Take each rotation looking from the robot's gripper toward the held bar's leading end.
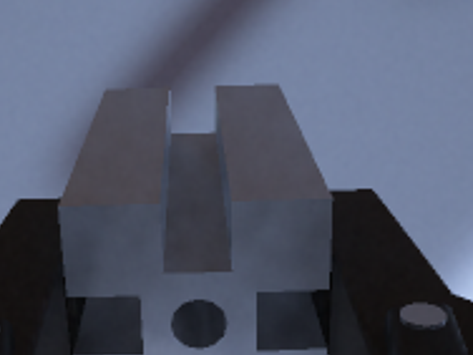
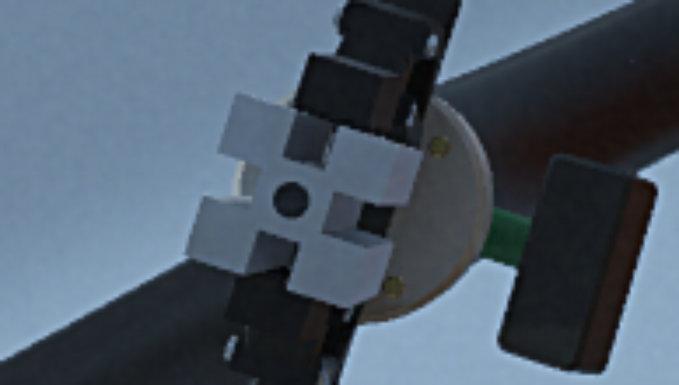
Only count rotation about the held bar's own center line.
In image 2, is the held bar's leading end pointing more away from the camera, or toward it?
Toward
